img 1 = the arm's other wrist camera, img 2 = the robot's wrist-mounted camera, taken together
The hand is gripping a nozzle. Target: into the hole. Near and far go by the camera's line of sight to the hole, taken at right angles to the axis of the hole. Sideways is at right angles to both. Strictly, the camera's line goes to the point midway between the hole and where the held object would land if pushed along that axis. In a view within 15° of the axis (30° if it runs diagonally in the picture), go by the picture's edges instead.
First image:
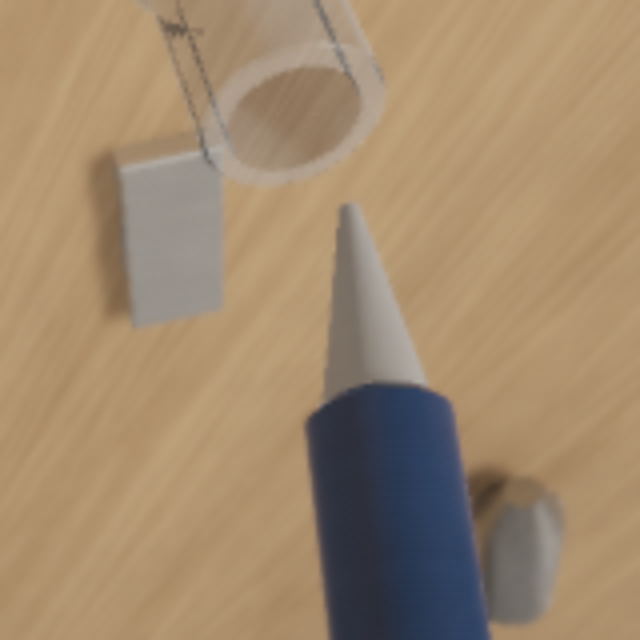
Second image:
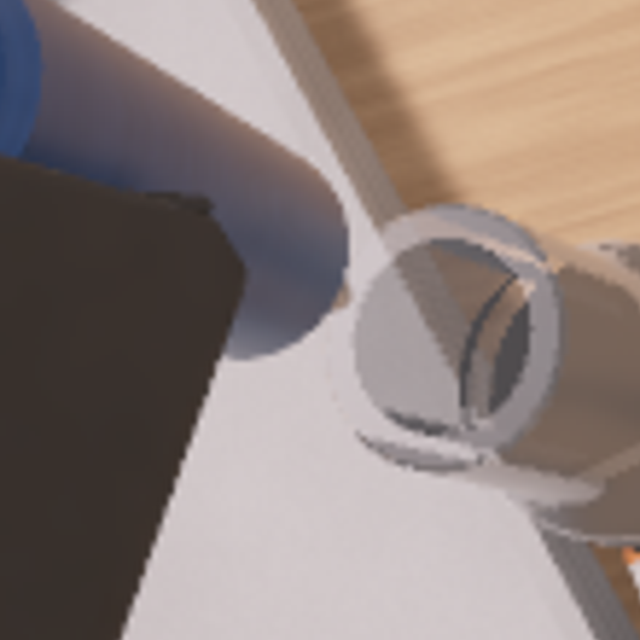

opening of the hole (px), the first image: (293, 120)
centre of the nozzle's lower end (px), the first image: (349, 208)
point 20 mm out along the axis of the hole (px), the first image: (366, 301)
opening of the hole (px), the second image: (440, 335)
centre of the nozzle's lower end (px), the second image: (337, 295)
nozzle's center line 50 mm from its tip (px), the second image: (21, 143)
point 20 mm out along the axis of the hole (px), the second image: (278, 284)
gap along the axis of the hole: 11.0 mm
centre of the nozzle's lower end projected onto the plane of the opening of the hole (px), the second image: (423, 322)
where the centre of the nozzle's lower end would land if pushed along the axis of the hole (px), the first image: (309, 113)
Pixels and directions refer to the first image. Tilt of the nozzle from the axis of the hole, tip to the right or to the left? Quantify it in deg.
right, 12 degrees
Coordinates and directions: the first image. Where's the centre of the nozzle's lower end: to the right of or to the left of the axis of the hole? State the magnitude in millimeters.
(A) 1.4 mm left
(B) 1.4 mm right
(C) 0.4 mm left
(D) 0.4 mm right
B
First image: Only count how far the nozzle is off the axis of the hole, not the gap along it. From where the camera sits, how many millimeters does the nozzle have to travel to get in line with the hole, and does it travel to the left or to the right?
1.4 mm, to the left
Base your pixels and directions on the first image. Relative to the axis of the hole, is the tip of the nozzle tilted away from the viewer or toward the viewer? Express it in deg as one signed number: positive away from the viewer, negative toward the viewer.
-6
